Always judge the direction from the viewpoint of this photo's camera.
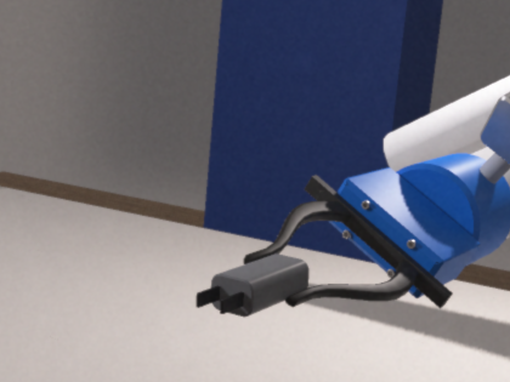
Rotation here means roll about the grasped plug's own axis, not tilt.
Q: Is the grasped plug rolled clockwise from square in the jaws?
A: No
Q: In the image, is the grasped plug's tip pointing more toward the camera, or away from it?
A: Toward
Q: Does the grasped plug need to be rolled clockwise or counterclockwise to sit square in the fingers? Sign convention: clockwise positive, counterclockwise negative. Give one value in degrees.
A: +29
